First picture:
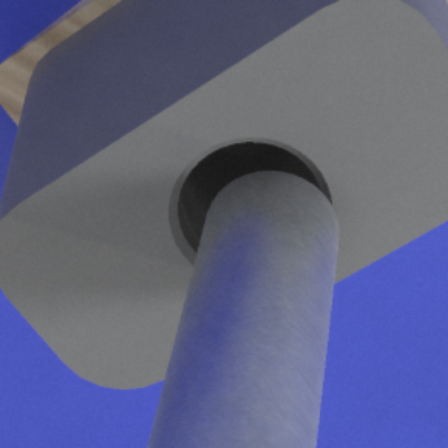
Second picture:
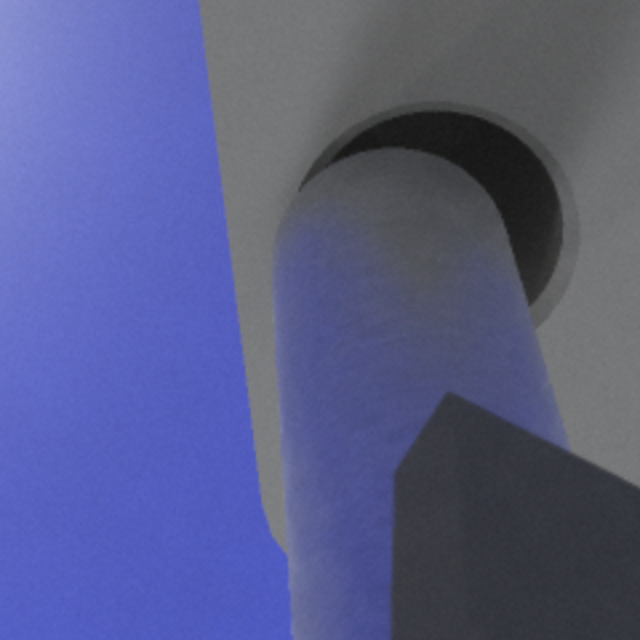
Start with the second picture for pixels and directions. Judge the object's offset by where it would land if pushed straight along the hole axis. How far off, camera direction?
1.6 mm too far from the camera.

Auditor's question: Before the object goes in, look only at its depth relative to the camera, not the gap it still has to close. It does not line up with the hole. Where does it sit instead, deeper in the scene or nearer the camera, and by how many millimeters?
Deeper in the scene, 1.6 mm

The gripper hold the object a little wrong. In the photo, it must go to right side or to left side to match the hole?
Right side

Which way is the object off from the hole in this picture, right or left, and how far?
Left, 3.8 mm

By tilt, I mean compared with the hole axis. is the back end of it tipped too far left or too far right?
right

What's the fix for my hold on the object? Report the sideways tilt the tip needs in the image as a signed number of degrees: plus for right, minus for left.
4°

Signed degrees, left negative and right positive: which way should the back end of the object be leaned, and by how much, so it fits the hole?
-4°

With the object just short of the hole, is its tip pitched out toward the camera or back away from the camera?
Back away from the camera

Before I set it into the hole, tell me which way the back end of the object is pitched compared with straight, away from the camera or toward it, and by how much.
Toward the camera by 6°
